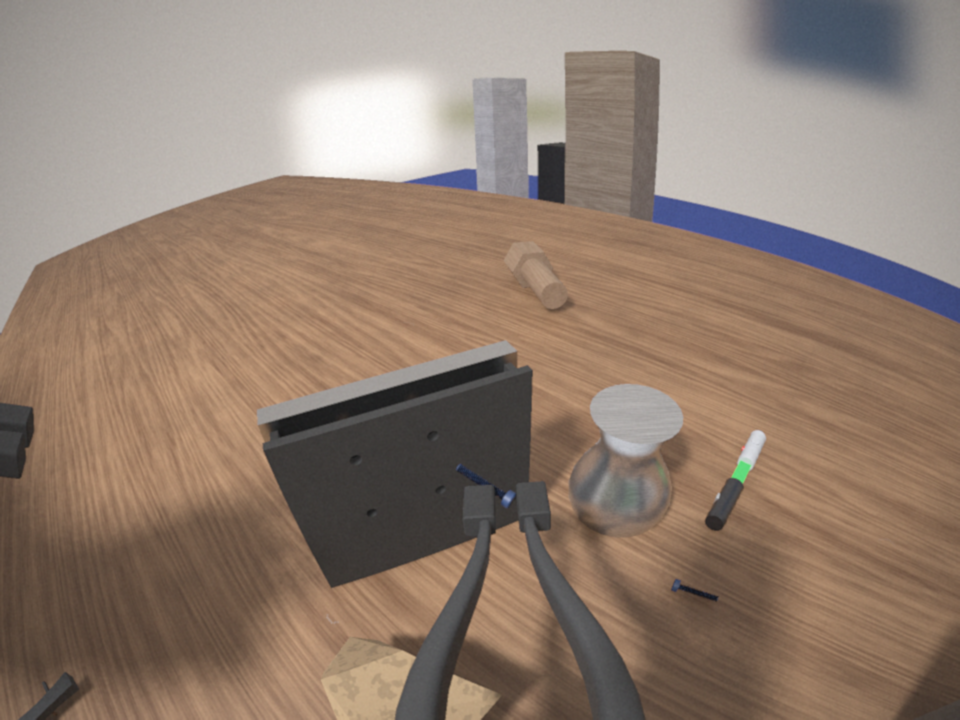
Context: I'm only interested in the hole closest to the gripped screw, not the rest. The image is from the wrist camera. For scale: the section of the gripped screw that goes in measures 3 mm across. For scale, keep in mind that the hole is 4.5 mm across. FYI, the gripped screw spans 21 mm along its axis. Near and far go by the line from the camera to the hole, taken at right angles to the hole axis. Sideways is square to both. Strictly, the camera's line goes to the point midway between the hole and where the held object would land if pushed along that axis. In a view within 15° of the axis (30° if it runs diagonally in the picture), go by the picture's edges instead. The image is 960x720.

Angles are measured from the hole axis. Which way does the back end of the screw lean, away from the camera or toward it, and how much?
Away from the camera, 21 degrees.
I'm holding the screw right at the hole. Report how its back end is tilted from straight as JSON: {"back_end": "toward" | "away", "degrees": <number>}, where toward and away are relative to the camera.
{"back_end": "away", "degrees": 21}
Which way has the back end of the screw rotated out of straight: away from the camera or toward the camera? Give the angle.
Away from the camera, 21°
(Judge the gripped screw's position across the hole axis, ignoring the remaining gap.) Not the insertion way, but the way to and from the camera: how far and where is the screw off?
2.4 mm too far from the camera
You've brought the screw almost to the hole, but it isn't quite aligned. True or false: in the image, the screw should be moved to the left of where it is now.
True
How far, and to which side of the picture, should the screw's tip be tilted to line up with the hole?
24° to the right
